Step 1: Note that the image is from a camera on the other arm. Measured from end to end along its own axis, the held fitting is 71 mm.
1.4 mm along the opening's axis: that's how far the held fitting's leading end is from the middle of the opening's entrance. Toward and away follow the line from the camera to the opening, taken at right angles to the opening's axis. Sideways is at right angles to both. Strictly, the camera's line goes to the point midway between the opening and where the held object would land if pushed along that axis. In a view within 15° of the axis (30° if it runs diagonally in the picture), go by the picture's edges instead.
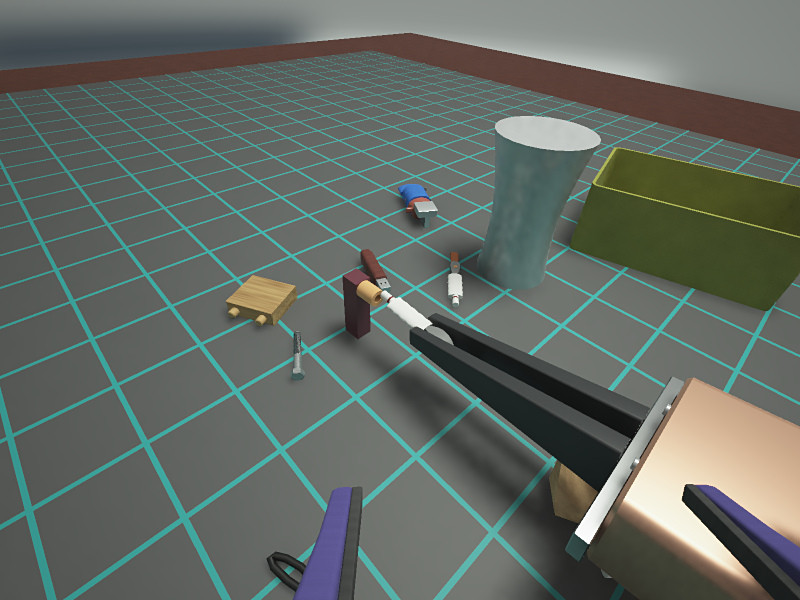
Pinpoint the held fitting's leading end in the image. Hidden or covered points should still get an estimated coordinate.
(383, 293)

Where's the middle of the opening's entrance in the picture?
(378, 298)

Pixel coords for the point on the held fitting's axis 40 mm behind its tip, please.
(429, 332)

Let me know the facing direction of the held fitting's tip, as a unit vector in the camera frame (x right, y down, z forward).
[-0.70, -0.56, 0.45]

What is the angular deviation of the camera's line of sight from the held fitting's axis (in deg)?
61 deg

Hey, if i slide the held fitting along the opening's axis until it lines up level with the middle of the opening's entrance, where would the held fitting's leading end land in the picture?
(381, 292)

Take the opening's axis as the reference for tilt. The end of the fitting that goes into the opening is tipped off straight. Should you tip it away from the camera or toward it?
away

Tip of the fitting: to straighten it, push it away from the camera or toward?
Away

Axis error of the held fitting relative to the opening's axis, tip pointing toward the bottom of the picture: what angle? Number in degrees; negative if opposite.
-4

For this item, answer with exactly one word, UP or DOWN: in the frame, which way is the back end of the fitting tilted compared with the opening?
DOWN

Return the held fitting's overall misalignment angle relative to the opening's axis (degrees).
6 deg

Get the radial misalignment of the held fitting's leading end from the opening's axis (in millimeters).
4.3 mm
